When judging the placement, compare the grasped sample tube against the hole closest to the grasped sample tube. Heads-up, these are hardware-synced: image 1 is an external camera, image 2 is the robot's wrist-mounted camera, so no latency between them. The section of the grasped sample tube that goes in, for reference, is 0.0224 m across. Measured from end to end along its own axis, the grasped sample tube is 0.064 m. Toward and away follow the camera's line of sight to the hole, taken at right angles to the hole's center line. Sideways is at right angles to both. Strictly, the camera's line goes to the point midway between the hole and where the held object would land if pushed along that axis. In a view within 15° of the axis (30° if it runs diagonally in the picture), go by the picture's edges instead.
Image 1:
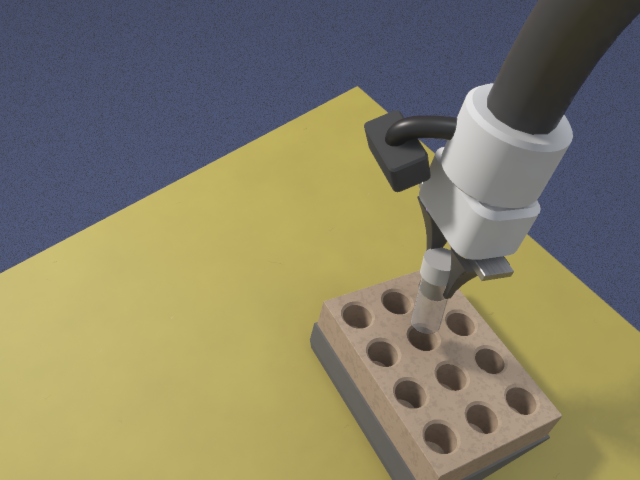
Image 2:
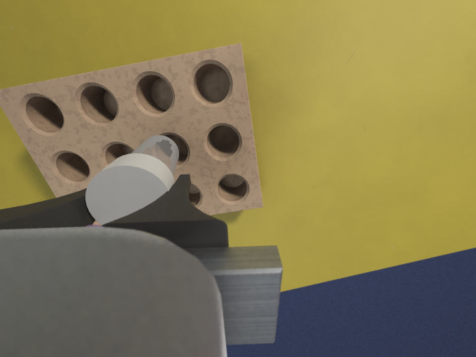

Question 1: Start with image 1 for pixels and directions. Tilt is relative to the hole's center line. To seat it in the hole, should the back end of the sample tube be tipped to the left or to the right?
right
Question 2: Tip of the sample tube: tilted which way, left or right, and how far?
7° to the right
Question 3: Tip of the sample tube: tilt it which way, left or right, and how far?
7° to the left
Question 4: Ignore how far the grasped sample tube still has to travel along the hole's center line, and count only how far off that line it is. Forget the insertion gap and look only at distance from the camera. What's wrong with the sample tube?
Too close to the camera.
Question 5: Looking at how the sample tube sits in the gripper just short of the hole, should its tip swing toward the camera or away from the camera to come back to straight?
Its tip should swing 6° away from the camera.
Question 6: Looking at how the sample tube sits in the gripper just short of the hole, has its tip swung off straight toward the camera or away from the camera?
Its tip has swung 6° toward the camera.
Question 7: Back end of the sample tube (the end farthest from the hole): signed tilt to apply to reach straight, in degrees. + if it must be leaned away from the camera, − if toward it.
-6°
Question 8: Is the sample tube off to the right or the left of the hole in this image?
The left
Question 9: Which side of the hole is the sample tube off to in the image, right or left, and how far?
Left, 3 mm
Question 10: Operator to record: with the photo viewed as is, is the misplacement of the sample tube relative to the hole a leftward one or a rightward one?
Leftward
